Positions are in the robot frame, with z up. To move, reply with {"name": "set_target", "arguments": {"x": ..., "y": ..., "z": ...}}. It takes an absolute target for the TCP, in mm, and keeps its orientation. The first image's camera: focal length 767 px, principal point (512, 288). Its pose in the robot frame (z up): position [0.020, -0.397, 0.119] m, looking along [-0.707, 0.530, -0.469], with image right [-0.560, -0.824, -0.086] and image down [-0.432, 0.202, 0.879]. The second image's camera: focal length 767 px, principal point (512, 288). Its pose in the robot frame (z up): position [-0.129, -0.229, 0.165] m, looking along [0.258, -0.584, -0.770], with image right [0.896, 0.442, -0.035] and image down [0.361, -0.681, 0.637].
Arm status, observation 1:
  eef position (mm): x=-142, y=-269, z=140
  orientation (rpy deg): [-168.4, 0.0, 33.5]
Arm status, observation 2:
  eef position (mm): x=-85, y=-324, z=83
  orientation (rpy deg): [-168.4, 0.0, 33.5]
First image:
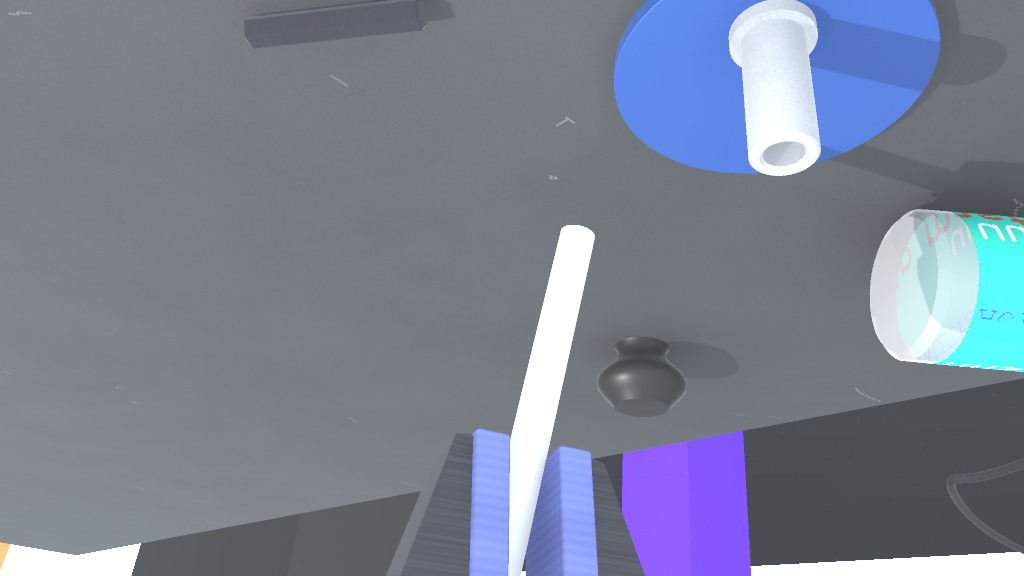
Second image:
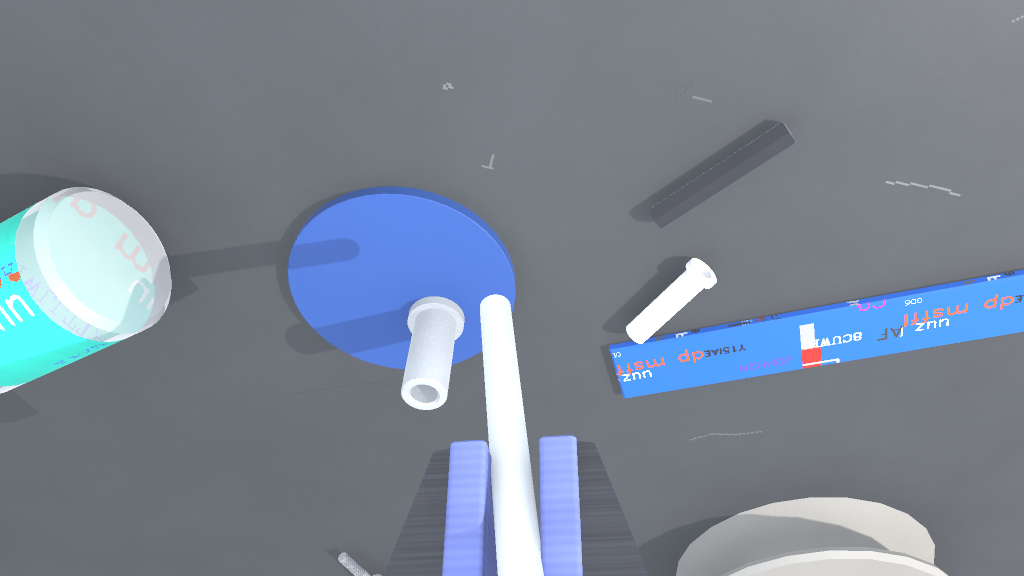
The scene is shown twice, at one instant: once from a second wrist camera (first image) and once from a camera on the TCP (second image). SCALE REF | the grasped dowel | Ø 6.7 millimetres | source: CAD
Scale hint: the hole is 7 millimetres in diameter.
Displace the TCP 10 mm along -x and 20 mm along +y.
{"name": "set_target", "arguments": {"x": -95, "y": -304, "z": 83}}
